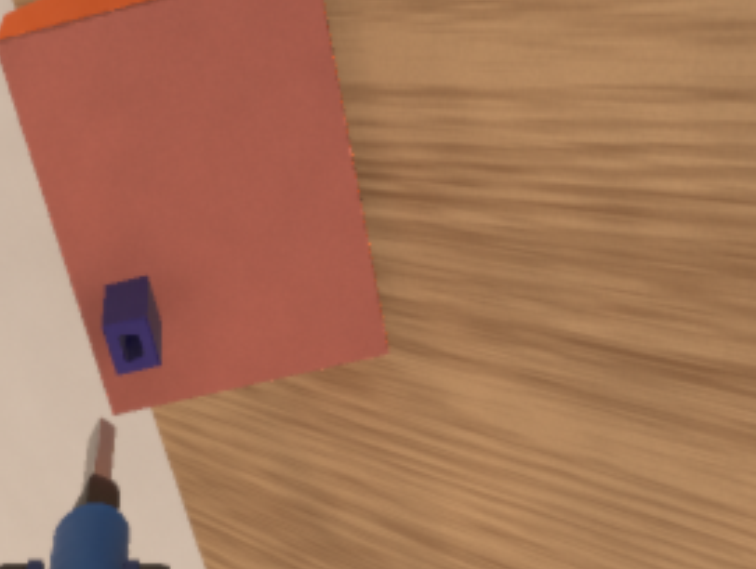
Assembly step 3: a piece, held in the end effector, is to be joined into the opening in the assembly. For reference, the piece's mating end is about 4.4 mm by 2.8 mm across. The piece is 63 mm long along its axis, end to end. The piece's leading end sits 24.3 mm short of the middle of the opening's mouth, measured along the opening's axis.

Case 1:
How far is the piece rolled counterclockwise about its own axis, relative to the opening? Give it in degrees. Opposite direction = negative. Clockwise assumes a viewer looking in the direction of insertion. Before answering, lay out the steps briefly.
Across its tip, its midline runs from (93, 428) to (111, 435)
Matched to the opening, that would run from (93, 433) to (112, 429)
So it's rolled about 40° clockwise
Answer: -40
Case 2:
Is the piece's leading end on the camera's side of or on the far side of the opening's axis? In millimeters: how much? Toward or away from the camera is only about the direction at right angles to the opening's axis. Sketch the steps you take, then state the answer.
Tip at (102, 431), opening at (131, 347)
Gap along the axis ≈ 24.3 mm
Pushed straight in, it lands at (108, 352)
Its miss has a component of 6.5 px away from the camera
Scale that way ≈ 5.78 px/mm
Offset = 6.5 / 5.78 = 1.1 mm
Answer: 1.1 mm to the far side
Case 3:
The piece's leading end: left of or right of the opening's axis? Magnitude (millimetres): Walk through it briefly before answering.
Tip at (102, 431), opening at (131, 347)
Gap along the axis ≈ 24.3 mm
Pushed straight in, it lands at (108, 352)
Its miss has a component of 22.6 px left
Scale that way ≈ 6.46 px/mm
Offset = 22.6 / 6.46 = 3.5 mm
Answer: 3.5 mm left
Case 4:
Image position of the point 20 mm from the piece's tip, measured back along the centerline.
(94, 513)
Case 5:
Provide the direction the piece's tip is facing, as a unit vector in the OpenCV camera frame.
[0.02, -0.56, 0.83]
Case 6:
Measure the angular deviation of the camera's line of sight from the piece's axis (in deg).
32
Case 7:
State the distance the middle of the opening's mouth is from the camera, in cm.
21.4 cm
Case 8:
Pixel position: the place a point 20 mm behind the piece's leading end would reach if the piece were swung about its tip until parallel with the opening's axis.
(97, 510)
